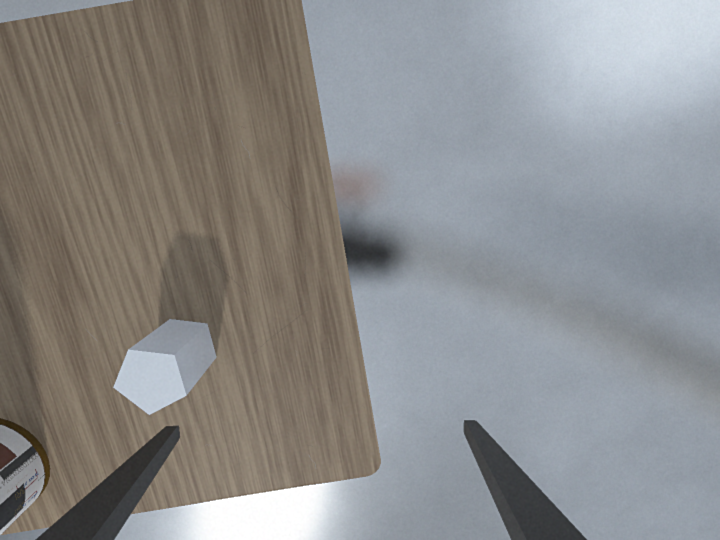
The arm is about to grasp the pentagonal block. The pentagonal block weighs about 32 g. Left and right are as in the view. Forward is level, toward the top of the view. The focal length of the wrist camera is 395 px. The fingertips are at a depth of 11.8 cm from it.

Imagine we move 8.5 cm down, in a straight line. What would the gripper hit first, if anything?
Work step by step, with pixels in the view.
Path of the gripper's tip: (322, 428) to (333, 329)
Height above the table: 11.6 cm to 3.2 cm
Nothing is in the way.
Answer: Nothing

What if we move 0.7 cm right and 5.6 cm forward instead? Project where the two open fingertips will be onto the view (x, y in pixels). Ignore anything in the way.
(187, 245) and (500, 243)

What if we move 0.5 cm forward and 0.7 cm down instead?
(187, 403) and (458, 398)
